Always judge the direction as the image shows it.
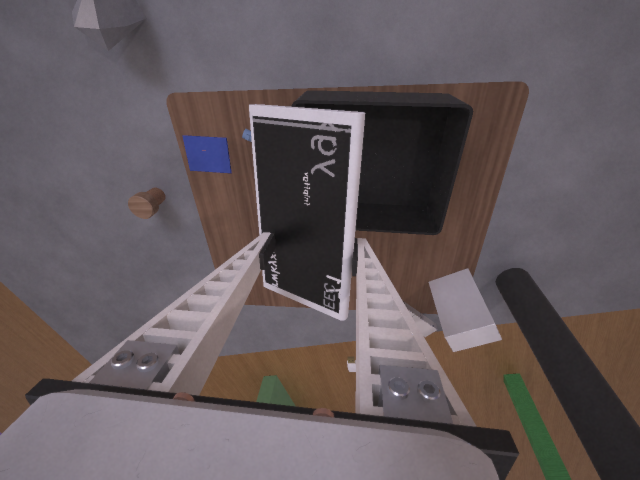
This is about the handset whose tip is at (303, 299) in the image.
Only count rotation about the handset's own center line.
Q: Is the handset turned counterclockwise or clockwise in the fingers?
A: Clockwise

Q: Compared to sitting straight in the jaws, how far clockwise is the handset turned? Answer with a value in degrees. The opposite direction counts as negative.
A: 26
